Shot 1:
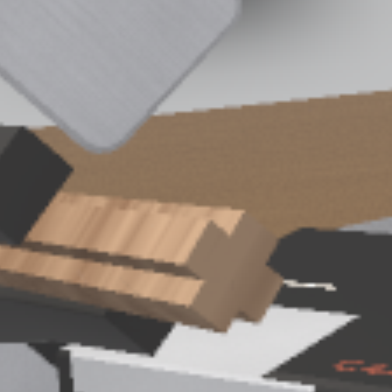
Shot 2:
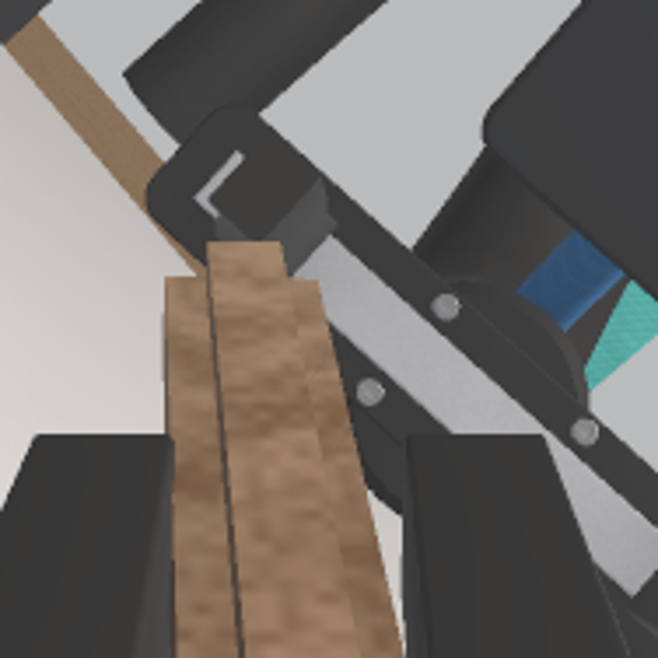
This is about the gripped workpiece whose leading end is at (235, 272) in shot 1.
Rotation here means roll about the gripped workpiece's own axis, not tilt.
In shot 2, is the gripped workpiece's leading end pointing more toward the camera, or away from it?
Away
